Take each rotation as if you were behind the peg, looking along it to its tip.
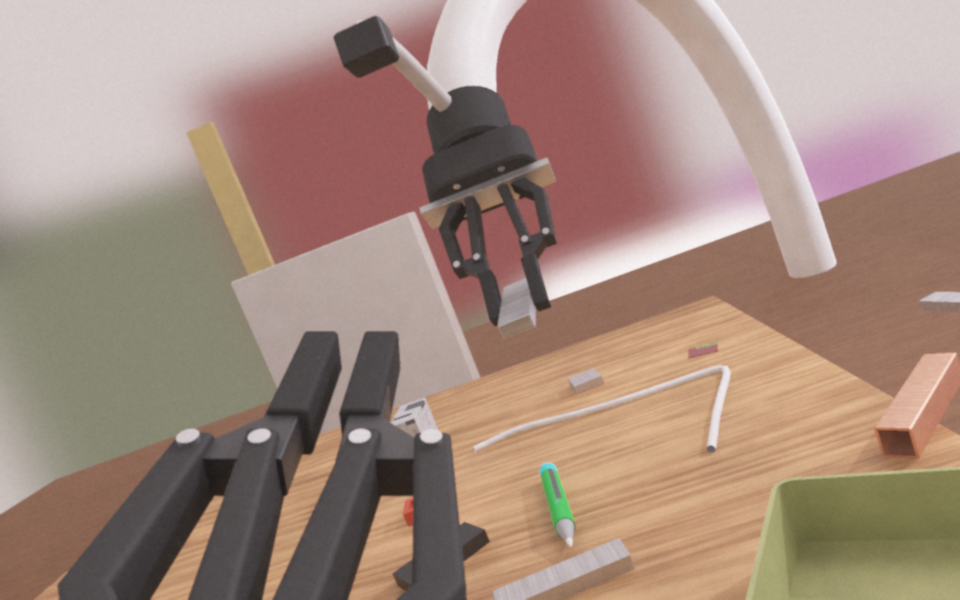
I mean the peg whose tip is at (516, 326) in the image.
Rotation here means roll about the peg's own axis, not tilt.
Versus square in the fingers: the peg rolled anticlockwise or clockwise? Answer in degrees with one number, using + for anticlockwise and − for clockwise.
-3
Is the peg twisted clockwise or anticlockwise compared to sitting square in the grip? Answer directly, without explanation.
clockwise
